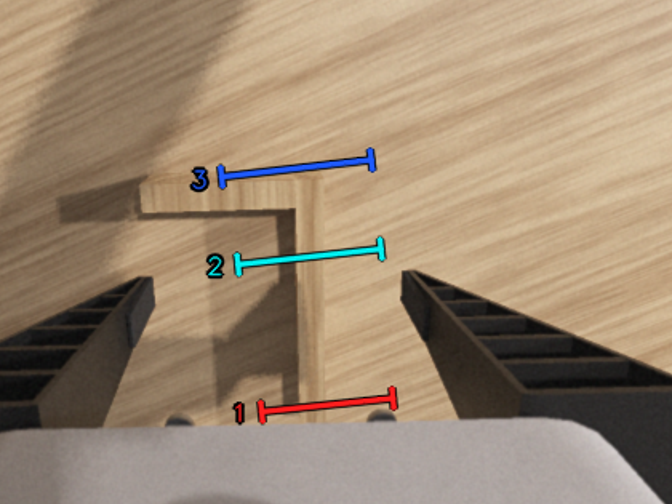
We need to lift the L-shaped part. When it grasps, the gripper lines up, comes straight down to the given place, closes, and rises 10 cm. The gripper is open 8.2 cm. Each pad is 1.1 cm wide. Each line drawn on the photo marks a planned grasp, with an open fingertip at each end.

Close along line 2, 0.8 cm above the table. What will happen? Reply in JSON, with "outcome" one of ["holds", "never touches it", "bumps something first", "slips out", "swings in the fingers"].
{"outcome": "holds"}
